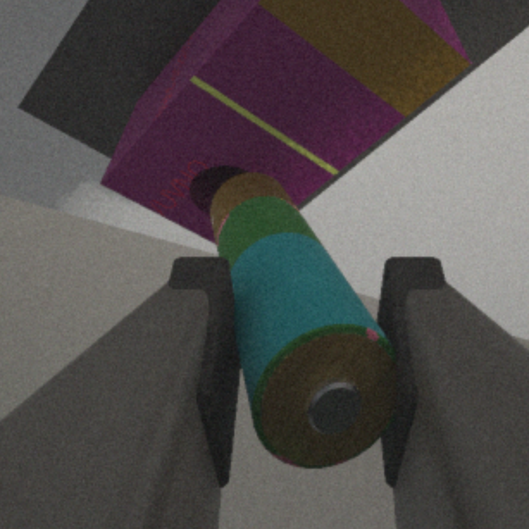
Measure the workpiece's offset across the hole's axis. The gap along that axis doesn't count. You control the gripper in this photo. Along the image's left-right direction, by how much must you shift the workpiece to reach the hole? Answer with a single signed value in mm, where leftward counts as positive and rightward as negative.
+4.6 mm
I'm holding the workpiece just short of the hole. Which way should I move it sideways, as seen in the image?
Left.
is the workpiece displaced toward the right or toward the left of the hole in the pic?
toward the right
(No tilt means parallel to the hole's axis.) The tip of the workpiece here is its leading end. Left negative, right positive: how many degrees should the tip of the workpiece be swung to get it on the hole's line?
10°
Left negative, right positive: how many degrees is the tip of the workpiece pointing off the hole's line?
-10°
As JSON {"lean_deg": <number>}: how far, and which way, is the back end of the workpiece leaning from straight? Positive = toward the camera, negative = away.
{"lean_deg": 29}
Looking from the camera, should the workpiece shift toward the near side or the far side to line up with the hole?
Far side
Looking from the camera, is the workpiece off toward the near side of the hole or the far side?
Near side
